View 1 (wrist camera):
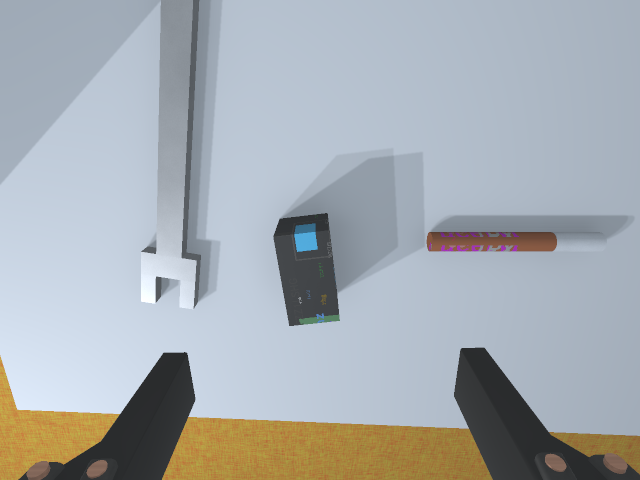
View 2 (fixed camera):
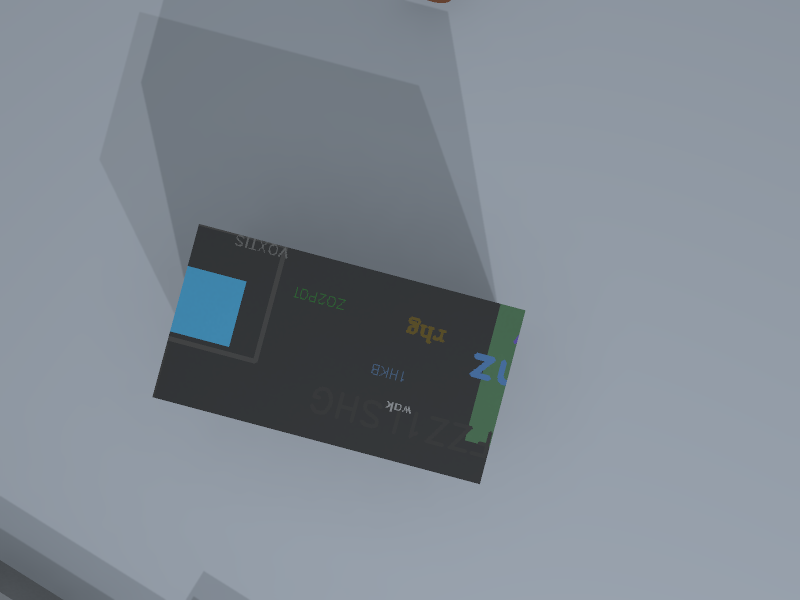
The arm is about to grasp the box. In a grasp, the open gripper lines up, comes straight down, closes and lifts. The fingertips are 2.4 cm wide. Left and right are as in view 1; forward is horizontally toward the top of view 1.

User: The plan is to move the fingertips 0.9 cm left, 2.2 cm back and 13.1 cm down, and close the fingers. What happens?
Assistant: It's held firmly, and lifts cleanly.

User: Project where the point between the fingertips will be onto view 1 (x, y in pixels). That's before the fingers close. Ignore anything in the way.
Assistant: (309, 276)

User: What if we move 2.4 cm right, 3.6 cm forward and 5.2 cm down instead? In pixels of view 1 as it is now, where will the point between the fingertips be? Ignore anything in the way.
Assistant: (372, 242)
